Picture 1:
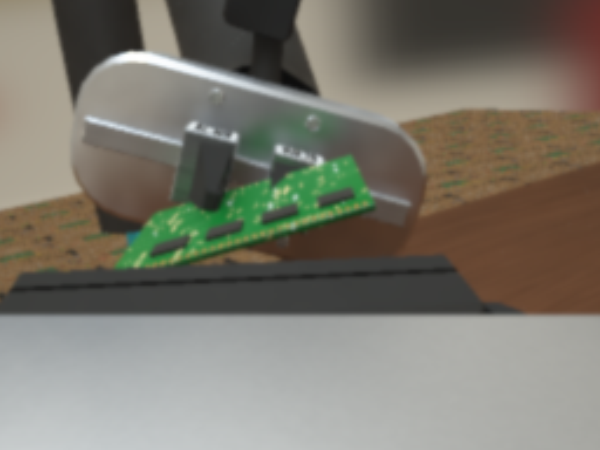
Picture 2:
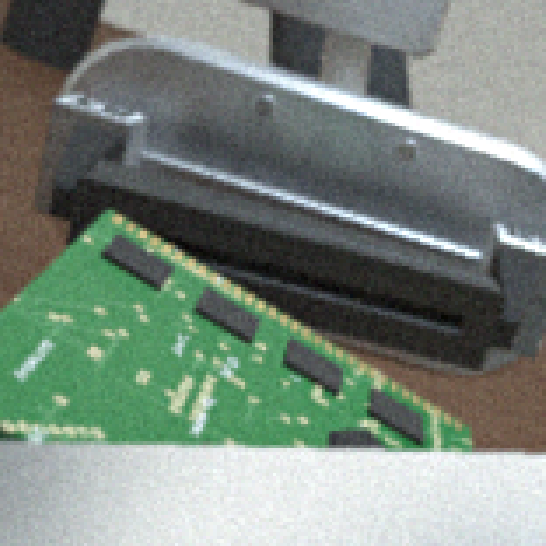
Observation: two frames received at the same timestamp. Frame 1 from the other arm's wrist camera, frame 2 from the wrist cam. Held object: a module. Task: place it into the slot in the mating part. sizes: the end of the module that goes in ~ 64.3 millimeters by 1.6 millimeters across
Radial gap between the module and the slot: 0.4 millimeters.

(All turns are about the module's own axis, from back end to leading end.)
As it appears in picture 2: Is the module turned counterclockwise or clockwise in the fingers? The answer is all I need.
clockwise
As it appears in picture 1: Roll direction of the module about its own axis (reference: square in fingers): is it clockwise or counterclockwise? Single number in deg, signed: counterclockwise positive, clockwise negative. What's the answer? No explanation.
+31
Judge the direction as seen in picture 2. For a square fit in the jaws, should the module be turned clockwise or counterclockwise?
counterclockwise
